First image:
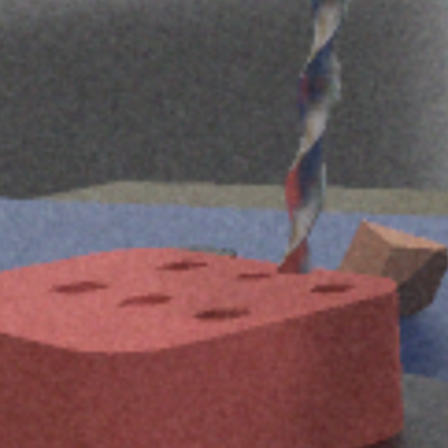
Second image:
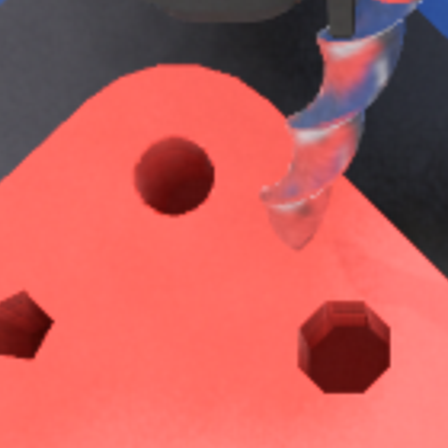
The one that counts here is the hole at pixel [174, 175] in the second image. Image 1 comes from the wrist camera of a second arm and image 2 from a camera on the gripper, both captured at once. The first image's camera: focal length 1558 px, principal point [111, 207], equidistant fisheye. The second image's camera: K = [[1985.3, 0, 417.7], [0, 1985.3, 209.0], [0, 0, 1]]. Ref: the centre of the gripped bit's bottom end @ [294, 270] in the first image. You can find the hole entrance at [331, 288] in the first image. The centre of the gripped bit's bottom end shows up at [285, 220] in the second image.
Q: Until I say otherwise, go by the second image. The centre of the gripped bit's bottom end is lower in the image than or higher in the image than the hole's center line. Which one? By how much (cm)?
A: Lower, 0.46 cm
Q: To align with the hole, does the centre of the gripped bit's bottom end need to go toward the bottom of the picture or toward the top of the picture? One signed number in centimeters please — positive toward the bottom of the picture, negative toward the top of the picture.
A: -0.46
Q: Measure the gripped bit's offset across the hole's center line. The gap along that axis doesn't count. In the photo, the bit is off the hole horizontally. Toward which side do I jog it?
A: The left side
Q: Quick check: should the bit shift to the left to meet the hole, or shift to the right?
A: It should shift to the left.
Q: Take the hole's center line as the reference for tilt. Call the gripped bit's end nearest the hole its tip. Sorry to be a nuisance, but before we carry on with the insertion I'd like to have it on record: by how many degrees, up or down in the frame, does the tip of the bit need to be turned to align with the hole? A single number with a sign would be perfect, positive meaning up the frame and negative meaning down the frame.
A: +12°
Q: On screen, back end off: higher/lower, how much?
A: Higher, 12°
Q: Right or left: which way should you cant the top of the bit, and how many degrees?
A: Left, 12 degrees
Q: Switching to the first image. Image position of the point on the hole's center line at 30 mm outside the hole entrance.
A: [317, 85]
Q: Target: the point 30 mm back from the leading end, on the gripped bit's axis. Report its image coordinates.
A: [321, 67]
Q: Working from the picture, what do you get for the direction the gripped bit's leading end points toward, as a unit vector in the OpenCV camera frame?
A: [-0.08, 0.93, 0.37]
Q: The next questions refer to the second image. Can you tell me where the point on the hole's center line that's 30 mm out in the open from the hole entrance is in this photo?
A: [123, 98]
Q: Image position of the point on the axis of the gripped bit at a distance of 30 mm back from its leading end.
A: [350, 65]
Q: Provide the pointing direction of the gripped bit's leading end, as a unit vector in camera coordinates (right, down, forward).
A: [-0.21, 0.36, 0.91]
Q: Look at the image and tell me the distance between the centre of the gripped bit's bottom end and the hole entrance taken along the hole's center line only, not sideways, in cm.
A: 0.47 cm
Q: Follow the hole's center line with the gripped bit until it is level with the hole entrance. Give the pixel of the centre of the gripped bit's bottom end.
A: [288, 229]
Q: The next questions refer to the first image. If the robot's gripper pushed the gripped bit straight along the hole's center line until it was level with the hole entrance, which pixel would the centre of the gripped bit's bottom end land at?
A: [296, 303]
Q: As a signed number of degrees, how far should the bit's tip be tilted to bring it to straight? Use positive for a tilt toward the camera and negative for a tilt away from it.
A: +13°
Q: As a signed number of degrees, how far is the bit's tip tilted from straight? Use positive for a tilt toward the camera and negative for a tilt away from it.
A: -13°
